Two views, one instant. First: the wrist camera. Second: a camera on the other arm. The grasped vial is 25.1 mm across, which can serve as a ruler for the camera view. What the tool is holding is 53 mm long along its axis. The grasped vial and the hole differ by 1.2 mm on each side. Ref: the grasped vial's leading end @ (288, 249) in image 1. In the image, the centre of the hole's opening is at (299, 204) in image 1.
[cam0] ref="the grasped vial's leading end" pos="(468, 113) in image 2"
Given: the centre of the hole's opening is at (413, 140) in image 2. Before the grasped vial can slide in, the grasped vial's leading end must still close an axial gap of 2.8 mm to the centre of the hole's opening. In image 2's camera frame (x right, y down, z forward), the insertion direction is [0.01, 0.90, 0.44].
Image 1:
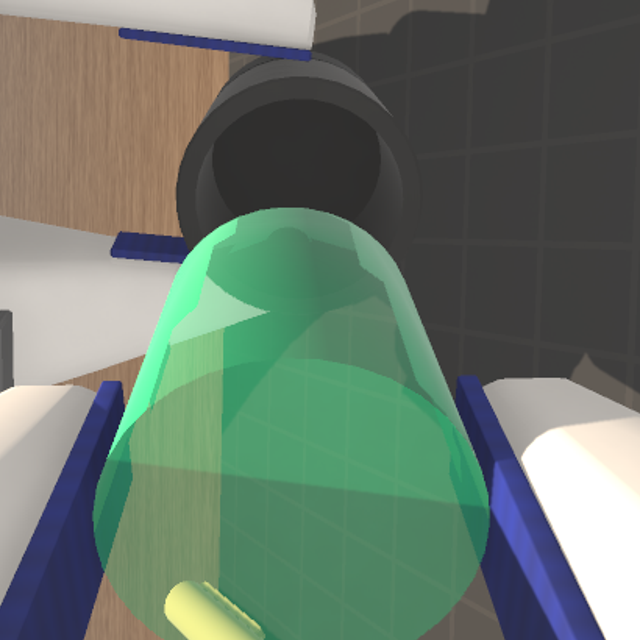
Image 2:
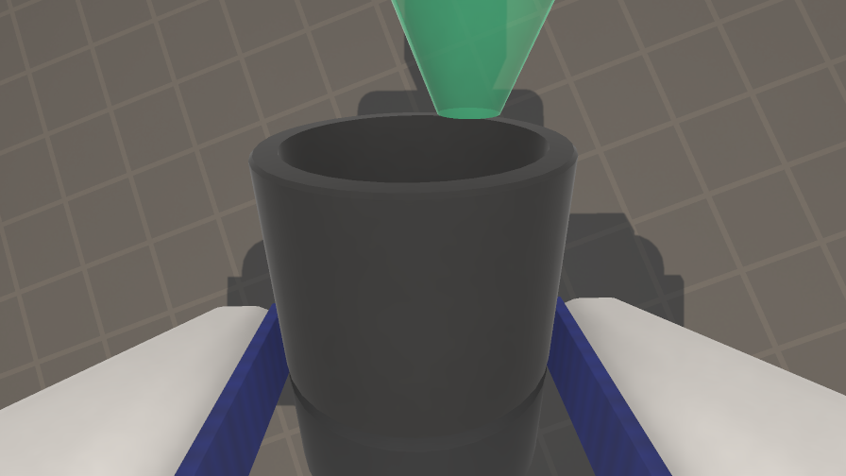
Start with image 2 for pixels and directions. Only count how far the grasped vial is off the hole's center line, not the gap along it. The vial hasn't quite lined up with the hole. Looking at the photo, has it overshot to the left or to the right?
It has overshot to the right.
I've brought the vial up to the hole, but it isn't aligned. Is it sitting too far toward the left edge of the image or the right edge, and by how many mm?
The right edge, 5.6 mm
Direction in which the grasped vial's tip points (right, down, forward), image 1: [-0.01, -0.37, 0.93]
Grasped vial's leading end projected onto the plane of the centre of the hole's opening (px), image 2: (467, 141)
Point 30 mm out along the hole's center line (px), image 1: (305, 294)
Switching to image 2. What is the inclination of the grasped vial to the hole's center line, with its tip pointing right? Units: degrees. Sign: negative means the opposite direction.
0
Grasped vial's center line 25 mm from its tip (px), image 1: (289, 335)
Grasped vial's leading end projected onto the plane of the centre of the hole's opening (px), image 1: (287, 242)
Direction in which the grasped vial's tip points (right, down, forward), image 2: [0.01, 0.90, 0.44]
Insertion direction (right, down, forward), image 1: [-0.01, -0.37, 0.93]
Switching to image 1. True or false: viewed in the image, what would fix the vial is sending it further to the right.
True
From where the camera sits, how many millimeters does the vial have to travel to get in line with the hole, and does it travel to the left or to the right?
1.7 mm, to the right
